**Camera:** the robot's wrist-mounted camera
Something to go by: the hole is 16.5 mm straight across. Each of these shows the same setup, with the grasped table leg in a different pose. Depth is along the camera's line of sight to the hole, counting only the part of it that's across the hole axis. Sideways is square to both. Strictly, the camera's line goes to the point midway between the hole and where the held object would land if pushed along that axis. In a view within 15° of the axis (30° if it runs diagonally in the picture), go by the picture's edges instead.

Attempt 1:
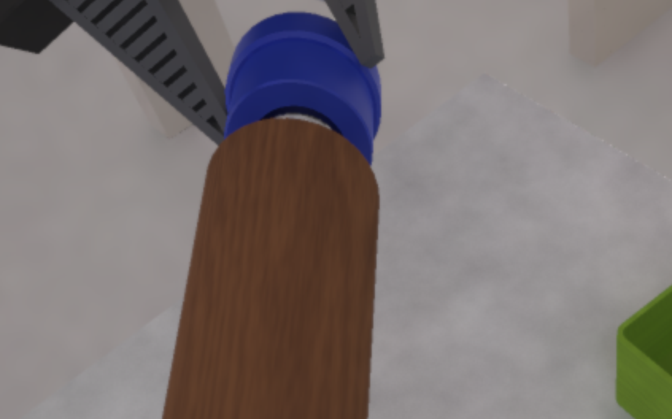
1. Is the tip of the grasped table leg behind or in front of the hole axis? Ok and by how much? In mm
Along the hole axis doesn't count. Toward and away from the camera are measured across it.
0 mm
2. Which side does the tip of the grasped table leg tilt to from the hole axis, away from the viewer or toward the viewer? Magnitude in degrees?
0°
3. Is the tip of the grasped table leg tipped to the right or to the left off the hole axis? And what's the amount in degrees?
0°
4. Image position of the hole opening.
(299, 150)

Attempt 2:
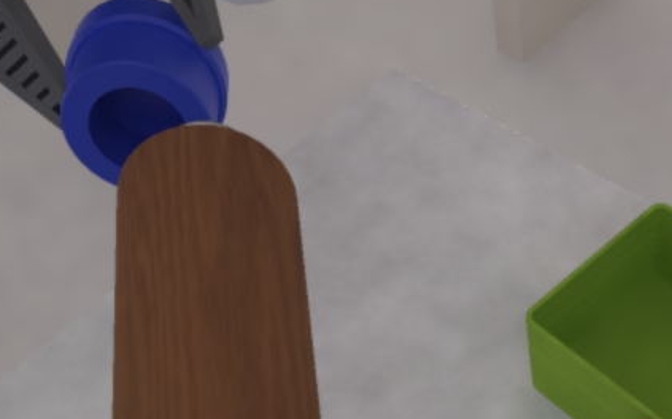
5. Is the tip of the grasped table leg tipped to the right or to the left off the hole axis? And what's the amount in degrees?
Left, 4°
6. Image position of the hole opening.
(139, 132)

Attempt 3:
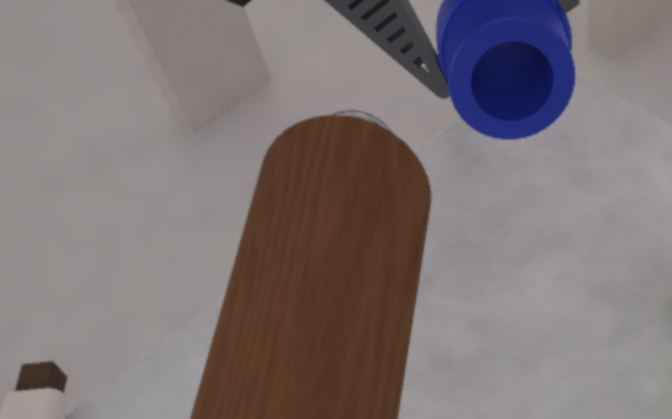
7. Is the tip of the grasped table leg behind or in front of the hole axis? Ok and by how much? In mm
In front, 3 mm
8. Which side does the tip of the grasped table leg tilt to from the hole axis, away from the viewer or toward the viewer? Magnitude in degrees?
0°
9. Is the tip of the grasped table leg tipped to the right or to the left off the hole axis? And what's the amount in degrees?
Right, 6°
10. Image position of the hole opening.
(512, 82)

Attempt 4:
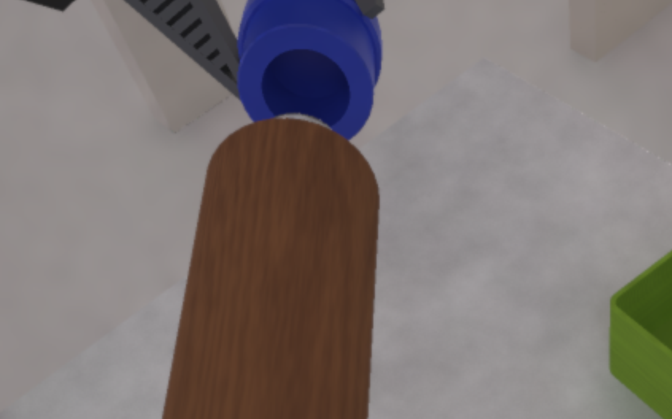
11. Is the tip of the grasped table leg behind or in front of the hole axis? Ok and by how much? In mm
0 mm
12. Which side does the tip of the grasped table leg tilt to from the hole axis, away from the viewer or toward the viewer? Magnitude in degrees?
0°
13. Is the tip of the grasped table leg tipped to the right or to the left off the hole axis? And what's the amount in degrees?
0°
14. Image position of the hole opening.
(306, 91)

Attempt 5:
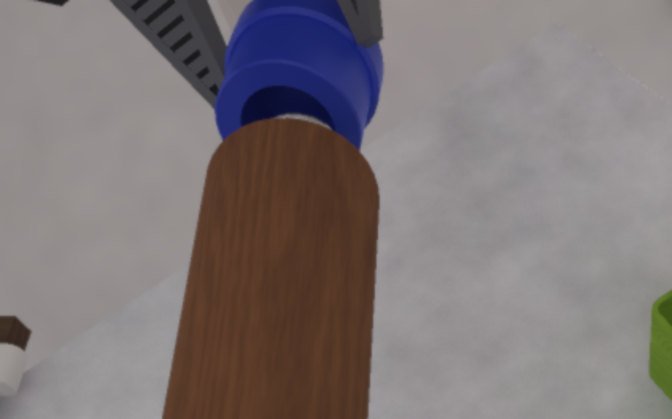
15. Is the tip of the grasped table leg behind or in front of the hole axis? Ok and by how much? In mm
Behind, 1 mm
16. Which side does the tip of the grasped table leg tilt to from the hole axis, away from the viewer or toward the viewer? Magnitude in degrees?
Away, 6°
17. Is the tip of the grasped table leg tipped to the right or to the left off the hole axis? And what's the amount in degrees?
Left, 5°
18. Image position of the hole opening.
(288, 128)

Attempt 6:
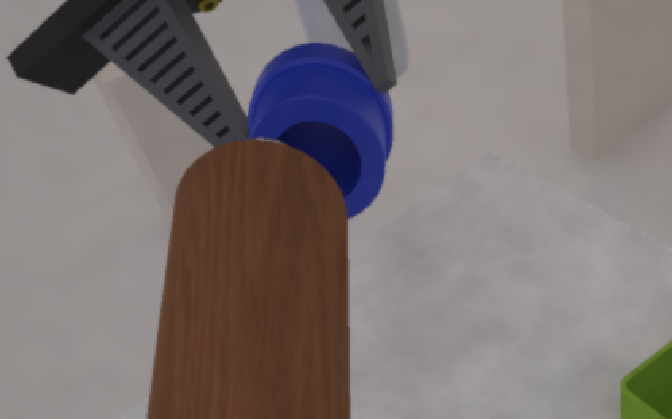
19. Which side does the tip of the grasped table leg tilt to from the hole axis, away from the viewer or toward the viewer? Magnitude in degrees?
Toward, 2°
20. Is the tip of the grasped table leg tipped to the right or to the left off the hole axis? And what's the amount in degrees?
Left, 5°
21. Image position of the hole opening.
(316, 164)

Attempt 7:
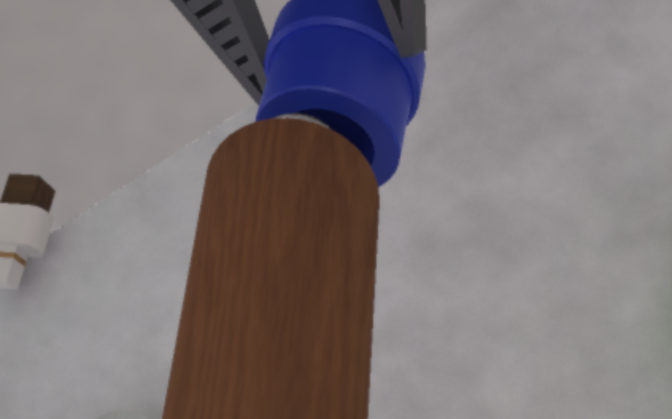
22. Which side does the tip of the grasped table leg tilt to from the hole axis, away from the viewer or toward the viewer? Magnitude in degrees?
Away, 17°
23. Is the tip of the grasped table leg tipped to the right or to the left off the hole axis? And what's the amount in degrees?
Left, 4°
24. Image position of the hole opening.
(327, 145)
